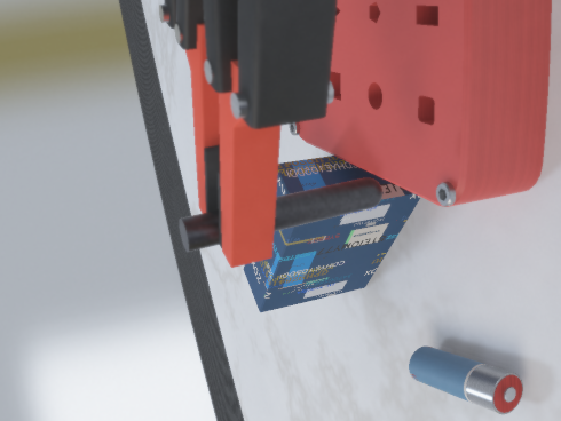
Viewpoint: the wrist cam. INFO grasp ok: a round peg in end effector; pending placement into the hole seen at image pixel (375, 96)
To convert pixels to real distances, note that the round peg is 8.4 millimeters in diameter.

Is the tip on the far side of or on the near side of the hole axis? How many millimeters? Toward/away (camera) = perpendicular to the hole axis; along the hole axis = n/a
near side, 21.9 mm
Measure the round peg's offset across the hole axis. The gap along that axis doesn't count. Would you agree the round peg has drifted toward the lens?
Yes
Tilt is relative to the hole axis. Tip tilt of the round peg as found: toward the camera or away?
As found, the tip is tilted 1.7° toward the camera.
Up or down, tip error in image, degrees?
Up 2.8°
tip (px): [380, 190]
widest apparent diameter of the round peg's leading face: 14 px
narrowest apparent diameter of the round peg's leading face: 7 px
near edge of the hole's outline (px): [382, 94]
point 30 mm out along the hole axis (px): [288, 104]
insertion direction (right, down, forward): [0.93, -0.18, 0.33]
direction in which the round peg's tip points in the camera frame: [0.93, -0.22, 0.29]
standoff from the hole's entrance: 16.0 mm
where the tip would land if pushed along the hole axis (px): [427, 182]
